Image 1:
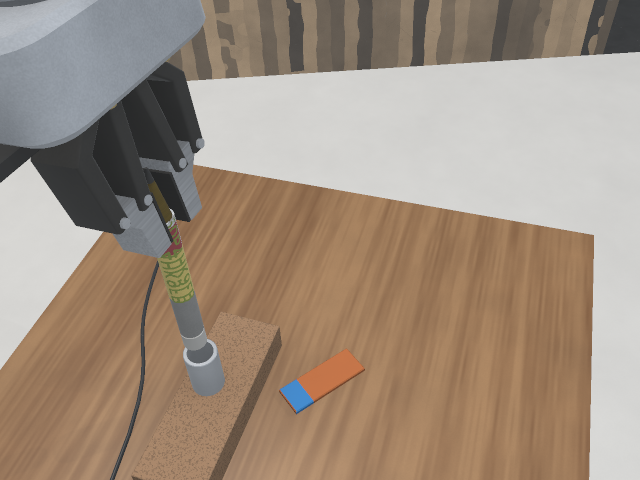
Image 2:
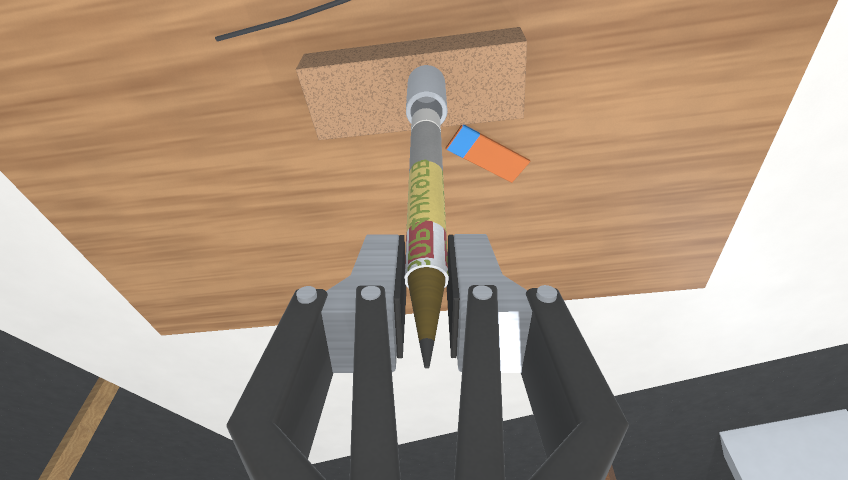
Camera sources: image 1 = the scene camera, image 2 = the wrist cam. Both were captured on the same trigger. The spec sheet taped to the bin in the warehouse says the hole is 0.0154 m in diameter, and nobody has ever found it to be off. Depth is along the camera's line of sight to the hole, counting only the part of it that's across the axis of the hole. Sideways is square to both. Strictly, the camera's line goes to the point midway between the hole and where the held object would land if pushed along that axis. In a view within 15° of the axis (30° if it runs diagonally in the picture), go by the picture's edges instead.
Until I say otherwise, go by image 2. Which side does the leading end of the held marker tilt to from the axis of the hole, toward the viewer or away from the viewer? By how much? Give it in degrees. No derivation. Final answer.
0 deg
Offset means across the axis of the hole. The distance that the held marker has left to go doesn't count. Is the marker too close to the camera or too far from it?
Too close
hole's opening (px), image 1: (200, 351)
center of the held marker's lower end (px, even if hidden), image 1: (195, 341)
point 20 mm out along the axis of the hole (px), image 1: (194, 330)
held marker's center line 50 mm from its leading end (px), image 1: (178, 283)
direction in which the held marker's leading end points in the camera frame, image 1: [0.03, 0.70, 0.72]
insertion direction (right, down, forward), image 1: [0.03, 0.70, 0.72]
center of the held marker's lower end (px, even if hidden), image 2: (425, 120)
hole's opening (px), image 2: (426, 112)
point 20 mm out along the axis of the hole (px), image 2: (426, 133)
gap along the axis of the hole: 10.0 mm
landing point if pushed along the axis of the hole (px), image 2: (425, 110)
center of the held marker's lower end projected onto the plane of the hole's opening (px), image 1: (198, 351)
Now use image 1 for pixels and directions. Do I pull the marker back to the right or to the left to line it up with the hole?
right
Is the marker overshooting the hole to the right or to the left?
left
